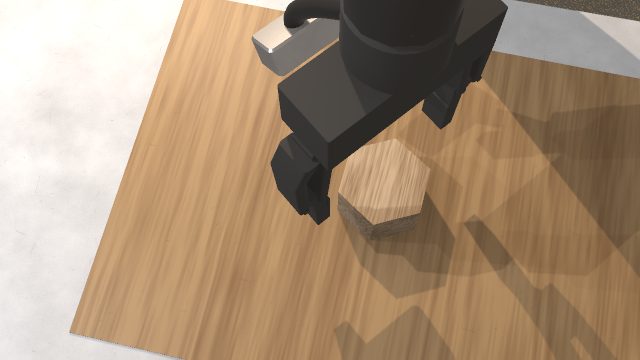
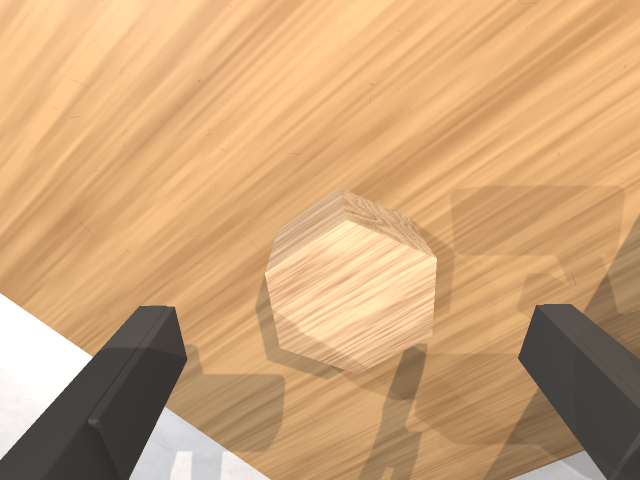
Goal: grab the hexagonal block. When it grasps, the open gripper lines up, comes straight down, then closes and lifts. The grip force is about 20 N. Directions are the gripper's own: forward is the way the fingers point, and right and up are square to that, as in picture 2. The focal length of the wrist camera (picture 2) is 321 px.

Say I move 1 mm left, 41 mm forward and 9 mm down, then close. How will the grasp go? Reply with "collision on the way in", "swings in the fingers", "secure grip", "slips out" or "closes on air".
secure grip

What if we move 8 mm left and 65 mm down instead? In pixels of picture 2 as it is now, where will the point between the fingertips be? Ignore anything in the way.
[328, 460]

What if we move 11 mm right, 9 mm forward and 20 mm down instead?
[379, 359]

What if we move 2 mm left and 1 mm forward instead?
[347, 329]

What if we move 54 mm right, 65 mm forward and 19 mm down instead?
[445, 274]

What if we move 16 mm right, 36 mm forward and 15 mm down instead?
[380, 303]

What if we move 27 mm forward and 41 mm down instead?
[344, 363]
